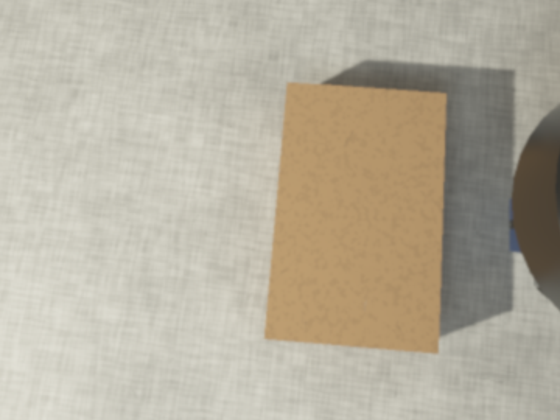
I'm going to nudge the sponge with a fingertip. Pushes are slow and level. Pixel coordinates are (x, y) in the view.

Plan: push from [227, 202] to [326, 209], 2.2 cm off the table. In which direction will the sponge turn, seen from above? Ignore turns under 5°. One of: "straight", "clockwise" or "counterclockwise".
straight

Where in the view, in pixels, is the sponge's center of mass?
[356, 213]

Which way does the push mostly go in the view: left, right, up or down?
right
